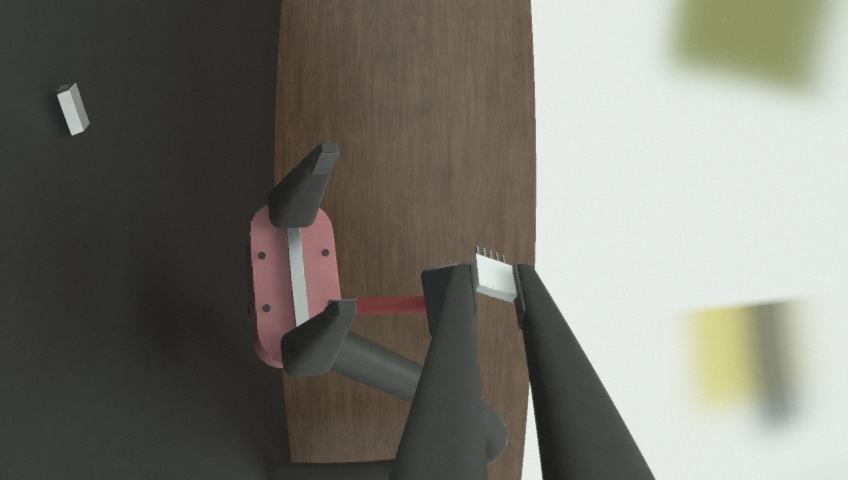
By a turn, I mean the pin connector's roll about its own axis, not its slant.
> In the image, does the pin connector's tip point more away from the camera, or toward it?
Away

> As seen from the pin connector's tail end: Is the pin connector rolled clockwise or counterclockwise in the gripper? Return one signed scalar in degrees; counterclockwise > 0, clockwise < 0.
-23

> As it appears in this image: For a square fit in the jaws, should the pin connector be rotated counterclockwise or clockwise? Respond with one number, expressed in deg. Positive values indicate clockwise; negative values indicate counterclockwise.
-23
